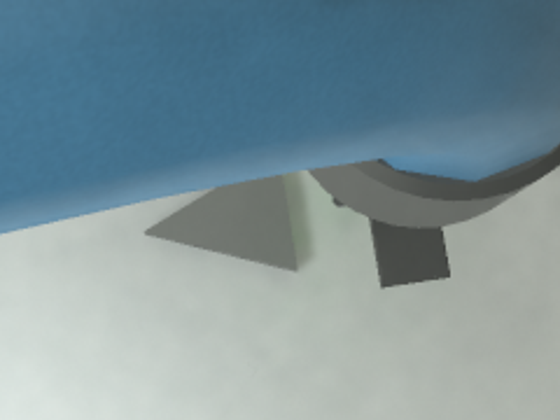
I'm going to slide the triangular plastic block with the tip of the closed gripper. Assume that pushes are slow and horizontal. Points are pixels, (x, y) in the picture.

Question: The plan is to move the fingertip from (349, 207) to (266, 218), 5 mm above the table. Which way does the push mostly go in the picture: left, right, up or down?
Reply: left

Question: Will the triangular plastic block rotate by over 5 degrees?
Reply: No
